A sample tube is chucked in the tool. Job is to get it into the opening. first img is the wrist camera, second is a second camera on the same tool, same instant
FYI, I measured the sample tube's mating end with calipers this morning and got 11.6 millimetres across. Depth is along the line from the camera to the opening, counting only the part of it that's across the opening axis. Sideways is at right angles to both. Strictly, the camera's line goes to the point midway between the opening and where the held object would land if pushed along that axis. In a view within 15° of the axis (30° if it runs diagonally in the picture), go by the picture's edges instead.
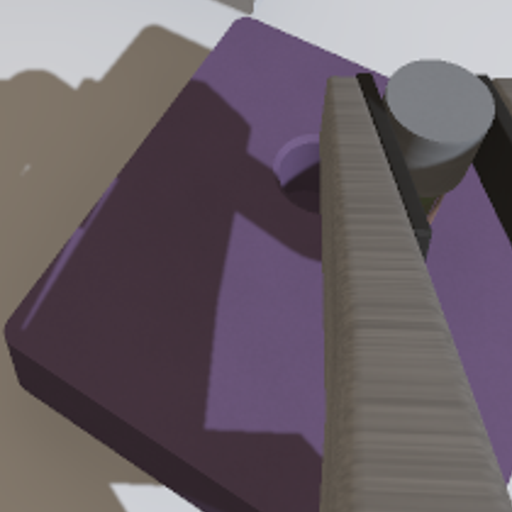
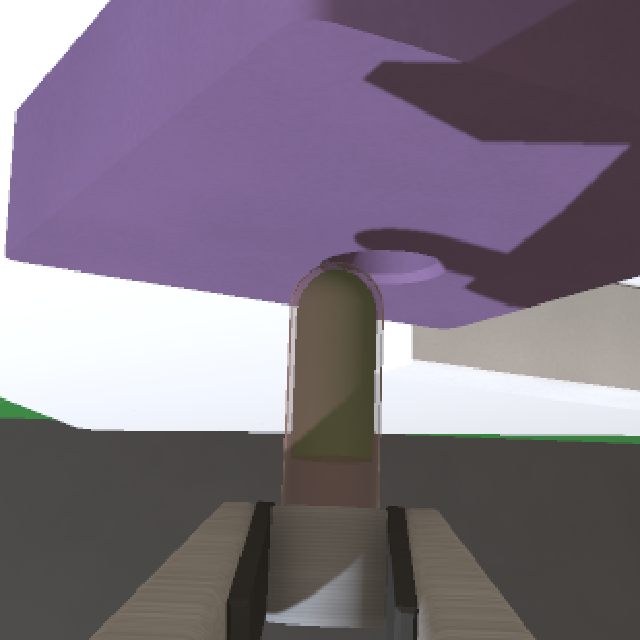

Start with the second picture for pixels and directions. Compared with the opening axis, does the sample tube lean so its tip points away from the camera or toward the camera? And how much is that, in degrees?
0 deg
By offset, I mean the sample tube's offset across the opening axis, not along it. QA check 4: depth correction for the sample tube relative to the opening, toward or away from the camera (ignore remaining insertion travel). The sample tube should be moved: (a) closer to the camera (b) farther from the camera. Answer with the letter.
b
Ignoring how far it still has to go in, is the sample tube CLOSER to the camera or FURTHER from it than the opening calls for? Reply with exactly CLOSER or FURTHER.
CLOSER
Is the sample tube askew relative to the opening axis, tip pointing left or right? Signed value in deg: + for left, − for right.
-1
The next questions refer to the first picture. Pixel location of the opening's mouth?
(321, 173)
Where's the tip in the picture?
(374, 254)
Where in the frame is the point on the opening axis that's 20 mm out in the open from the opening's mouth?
(338, 110)
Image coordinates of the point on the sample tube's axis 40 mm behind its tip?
(433, 115)
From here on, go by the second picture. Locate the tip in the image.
(338, 264)
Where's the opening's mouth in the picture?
(382, 267)
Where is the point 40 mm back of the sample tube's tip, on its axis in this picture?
(326, 593)
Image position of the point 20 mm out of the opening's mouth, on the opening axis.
(380, 408)
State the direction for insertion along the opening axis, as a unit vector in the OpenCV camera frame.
[0.03, -0.98, 0.18]
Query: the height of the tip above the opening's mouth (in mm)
5 mm
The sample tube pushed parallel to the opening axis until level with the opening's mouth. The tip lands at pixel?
(339, 225)
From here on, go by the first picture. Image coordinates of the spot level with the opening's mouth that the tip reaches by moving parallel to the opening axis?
(368, 267)
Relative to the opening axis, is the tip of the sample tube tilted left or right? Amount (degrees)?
Left, 1 deg
